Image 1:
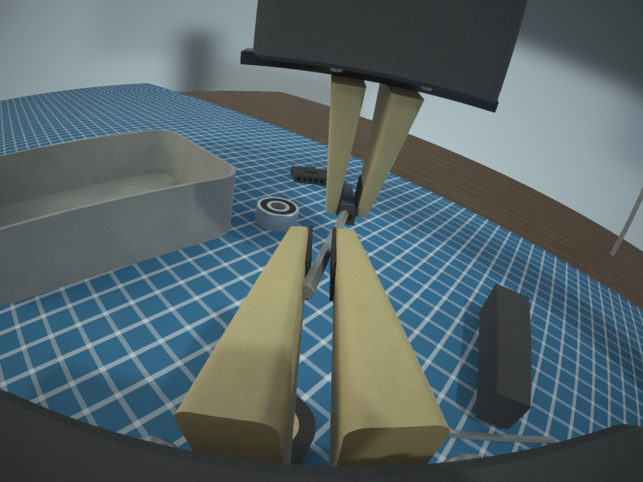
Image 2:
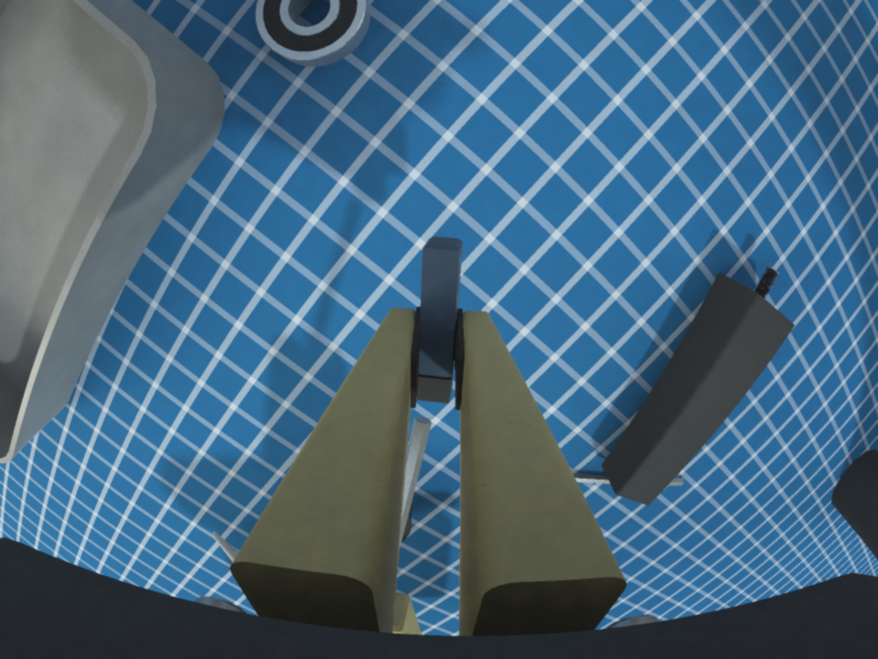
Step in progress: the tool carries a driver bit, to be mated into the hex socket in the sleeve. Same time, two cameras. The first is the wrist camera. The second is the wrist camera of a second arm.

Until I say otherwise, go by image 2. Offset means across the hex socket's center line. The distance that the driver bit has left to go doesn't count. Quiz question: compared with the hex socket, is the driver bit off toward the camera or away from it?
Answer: Toward it

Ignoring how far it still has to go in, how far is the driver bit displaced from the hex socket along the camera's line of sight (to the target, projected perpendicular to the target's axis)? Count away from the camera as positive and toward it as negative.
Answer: -3.8 mm

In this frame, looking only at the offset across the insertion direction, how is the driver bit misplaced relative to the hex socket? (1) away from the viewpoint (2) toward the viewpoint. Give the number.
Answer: 2

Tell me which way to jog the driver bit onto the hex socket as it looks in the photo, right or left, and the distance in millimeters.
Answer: Right, 2.3 millimeters

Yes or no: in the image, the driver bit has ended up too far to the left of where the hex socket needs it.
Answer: Yes

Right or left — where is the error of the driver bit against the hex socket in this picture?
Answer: Left

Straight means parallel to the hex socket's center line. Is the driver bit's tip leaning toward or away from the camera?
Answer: It's leaning away from the camera.

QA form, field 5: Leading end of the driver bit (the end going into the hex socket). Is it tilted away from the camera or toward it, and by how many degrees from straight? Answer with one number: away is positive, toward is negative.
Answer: 14°

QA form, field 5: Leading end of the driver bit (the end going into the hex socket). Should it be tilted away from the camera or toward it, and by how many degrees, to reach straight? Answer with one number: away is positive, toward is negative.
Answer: -14°

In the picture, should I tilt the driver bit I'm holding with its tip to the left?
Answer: Yes
